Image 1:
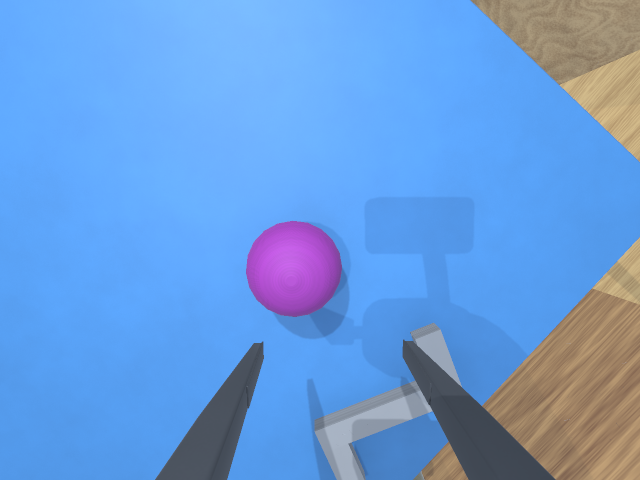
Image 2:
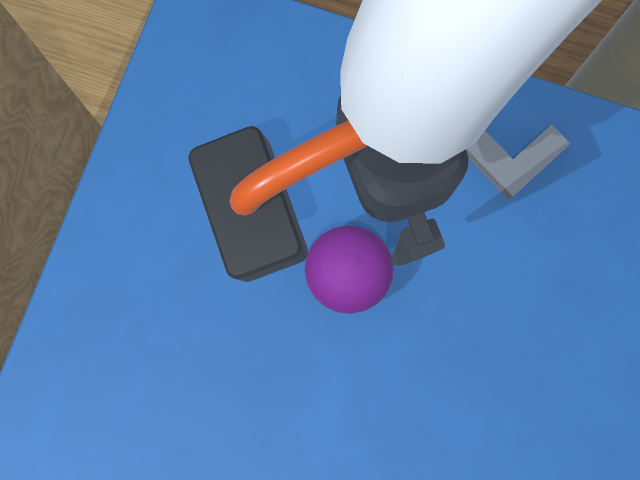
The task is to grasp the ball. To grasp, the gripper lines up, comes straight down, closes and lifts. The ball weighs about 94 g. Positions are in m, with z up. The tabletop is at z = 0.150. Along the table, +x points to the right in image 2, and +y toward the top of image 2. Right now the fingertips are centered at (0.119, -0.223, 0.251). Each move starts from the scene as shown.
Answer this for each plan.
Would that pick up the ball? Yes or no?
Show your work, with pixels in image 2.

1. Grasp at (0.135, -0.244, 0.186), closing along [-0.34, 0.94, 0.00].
Open fingertips: (374, 213) and (408, 300)
Their height above the table: 0.036 m
Way in: clear.
The fingers overlap it by 0.015 m from their tips.
They only catch its edge, so the first finger pushes it aside.
Answer: No

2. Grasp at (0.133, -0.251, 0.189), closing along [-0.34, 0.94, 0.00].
Open fingertips: (373, 220) and (406, 308)
Their height above the table: 0.039 m
Way in: clear.
The fingers overlap it by 0.016 m from their tips.
They meet a corner or a slope.
That's too steep for friction to hold.
Answer: No
